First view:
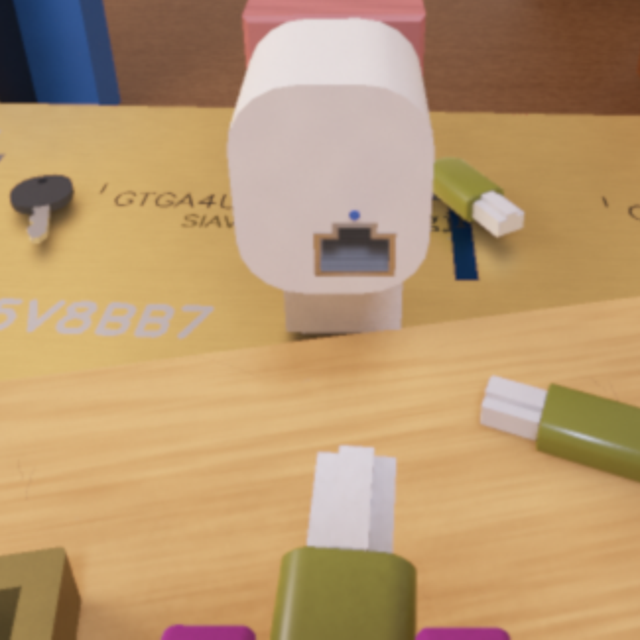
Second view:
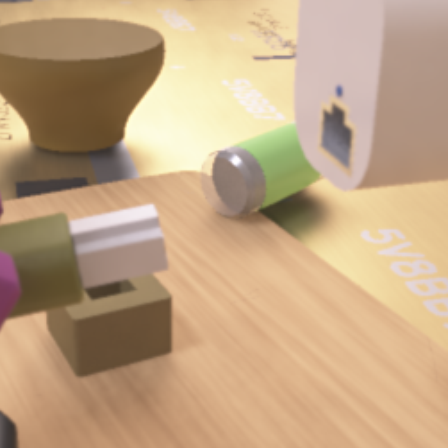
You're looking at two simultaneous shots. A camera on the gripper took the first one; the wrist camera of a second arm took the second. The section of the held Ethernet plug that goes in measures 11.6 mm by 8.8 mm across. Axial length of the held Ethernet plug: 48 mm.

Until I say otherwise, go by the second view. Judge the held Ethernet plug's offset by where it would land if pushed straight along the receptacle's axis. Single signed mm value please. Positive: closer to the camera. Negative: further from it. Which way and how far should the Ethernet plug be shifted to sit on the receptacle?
6.0
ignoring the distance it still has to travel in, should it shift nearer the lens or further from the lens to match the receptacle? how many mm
nearer the lens, 6.0 mm
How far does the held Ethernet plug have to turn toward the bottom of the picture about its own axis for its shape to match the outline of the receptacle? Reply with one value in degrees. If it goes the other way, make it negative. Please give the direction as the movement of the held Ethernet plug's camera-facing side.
0
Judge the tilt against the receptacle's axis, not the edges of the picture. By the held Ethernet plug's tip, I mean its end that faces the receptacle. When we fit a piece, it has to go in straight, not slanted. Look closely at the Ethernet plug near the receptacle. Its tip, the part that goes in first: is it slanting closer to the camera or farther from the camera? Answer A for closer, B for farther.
A
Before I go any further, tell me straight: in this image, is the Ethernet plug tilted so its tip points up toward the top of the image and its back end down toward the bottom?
Yes
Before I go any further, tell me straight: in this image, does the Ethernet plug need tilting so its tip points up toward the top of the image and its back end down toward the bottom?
No
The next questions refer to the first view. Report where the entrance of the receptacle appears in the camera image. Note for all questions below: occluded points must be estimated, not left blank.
[354, 255]
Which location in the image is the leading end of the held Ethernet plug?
[357, 465]
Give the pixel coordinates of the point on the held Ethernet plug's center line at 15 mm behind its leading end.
[349, 567]
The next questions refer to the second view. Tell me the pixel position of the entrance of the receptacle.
[336, 138]
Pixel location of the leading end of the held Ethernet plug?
[160, 237]
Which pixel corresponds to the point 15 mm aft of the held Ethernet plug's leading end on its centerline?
[75, 255]
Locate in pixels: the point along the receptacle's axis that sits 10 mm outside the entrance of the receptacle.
[284, 143]
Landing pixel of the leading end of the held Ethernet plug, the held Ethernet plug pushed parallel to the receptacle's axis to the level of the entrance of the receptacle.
[330, 217]
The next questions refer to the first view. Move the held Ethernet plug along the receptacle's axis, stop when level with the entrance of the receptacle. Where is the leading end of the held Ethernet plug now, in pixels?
[356, 320]
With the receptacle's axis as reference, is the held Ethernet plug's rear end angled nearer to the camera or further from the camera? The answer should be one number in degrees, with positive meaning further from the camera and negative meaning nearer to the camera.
8
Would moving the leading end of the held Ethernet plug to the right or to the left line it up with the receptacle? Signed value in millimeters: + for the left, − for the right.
0.4
